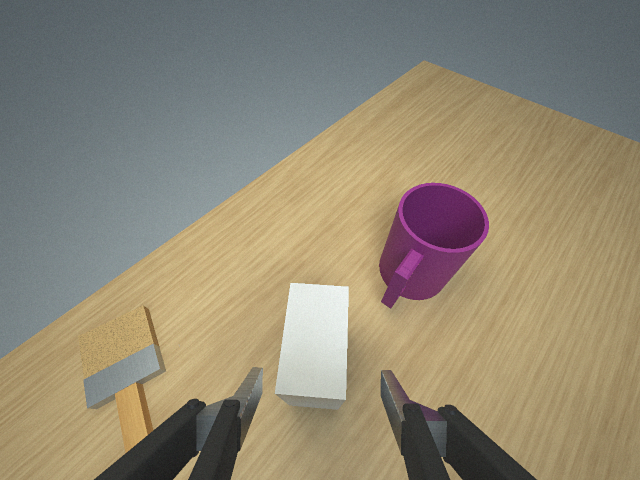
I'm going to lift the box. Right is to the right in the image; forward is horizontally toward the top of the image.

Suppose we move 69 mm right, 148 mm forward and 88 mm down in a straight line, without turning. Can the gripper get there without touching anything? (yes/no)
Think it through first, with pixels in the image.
Path of the gripper's tip: (321, 381) to (386, 239)
Height above the table: 132 mm to 44 mm
After 61 mm, a finger hits the box at (308, 319).
Answer: no
